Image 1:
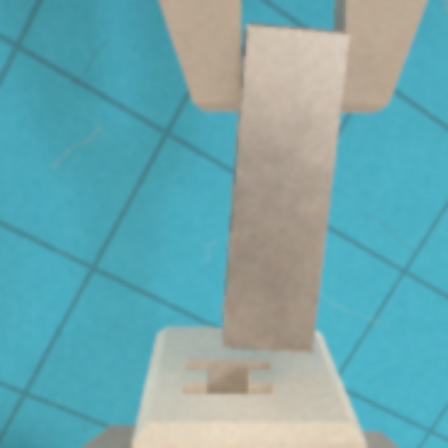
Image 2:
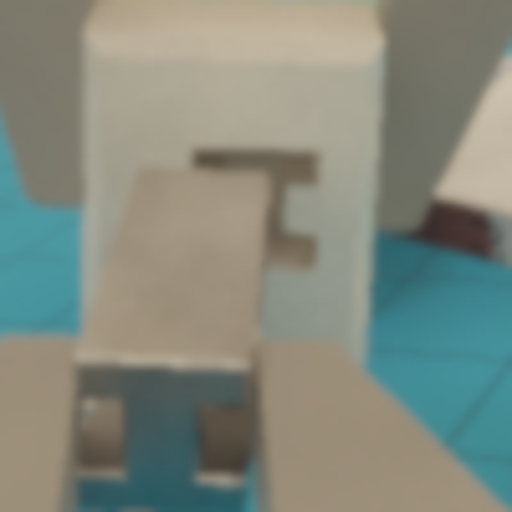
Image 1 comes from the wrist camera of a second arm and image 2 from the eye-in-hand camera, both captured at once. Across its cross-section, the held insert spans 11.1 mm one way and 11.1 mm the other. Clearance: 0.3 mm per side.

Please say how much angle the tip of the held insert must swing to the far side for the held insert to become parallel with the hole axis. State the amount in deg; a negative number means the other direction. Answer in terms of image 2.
-1
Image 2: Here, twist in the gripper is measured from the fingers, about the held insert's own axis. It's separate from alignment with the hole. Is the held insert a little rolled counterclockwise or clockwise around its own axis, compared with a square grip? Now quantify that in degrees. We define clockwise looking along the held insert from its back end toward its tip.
0°
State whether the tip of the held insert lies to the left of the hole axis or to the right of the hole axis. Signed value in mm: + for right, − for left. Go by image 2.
-5
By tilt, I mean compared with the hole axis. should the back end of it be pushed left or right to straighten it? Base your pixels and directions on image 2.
right
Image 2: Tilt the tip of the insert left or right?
Left
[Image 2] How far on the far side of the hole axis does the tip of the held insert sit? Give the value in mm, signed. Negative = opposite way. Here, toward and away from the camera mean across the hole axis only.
0
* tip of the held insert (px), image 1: [264, 335]
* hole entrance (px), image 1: [228, 376]
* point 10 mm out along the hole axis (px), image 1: [229, 303]
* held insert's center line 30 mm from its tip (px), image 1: [287, 96]
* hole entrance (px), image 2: [254, 209]
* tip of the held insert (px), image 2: [202, 229]
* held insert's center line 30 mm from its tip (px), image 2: [171, 387]
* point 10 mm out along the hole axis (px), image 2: [257, 252]
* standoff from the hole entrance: 6 mm
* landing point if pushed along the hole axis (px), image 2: [203, 205]
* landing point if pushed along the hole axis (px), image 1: [263, 377]
